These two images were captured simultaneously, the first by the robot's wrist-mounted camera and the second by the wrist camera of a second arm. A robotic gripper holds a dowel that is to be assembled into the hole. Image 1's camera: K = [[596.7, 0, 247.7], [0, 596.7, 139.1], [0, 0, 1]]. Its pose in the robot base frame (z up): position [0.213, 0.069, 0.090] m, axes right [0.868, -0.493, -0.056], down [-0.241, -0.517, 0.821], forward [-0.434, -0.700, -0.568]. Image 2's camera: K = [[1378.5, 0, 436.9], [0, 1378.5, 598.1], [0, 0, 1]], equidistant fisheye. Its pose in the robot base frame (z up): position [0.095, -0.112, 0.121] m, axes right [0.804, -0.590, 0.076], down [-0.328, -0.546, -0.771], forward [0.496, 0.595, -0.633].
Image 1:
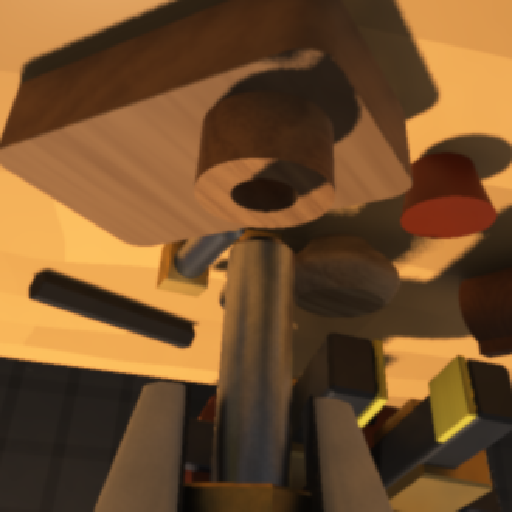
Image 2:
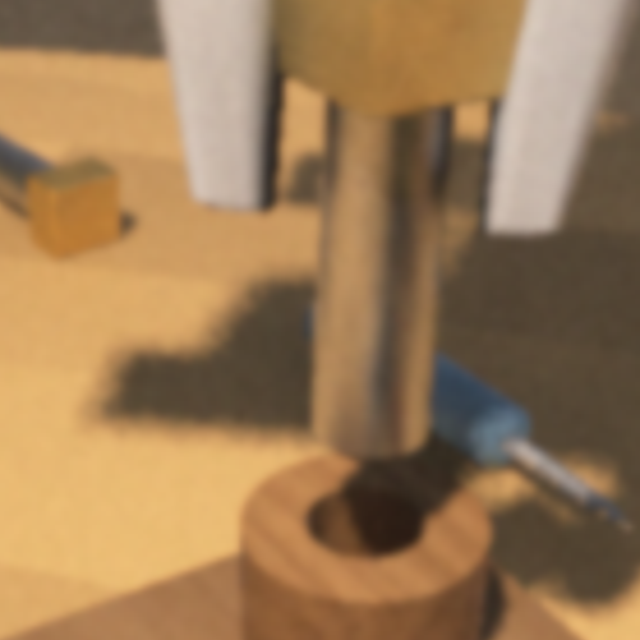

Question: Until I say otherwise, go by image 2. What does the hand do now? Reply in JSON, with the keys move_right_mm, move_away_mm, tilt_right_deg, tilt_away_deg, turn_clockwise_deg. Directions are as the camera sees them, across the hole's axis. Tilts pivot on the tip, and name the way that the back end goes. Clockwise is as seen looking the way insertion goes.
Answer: {"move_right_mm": 0.0, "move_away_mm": -0.1, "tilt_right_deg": 0, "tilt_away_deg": 0, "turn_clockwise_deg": 0}
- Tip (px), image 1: (261, 244)
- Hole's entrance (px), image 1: (264, 196)
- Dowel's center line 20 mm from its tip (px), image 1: (256, 359)
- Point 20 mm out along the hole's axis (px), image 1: (259, 298)
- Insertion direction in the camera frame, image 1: [0.06, -0.82, 0.57]
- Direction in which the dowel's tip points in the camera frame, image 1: [0.06, -0.82, 0.56]
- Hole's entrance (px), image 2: (365, 521)
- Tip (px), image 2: (370, 441)
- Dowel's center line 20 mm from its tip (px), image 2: (380, 264)
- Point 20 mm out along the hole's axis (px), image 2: (375, 357)
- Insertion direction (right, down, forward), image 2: [-0.08, 0.77, 0.63]
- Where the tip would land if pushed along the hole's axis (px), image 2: (365, 521)
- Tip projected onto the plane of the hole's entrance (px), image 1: (264, 196)
